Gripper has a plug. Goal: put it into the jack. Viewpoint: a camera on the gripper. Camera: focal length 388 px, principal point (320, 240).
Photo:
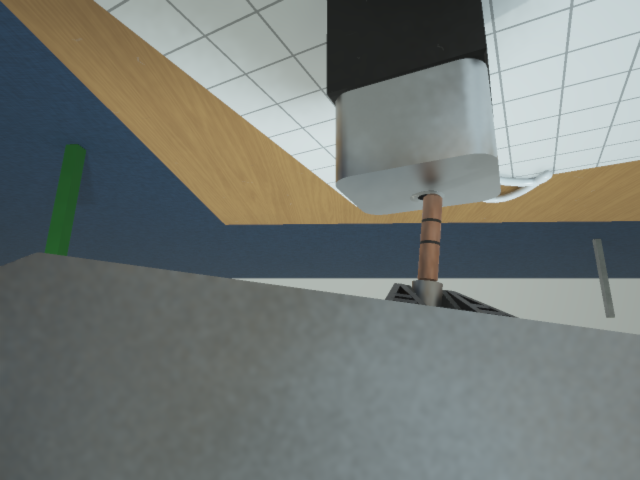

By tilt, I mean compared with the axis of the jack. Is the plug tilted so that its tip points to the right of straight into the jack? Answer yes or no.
yes
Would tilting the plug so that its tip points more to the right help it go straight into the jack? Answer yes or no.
no
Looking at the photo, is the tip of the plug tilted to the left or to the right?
To the right.
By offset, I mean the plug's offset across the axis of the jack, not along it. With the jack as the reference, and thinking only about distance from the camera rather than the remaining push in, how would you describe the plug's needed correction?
Further from the camera
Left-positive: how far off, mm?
-2.0 mm
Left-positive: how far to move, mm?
2.0 mm
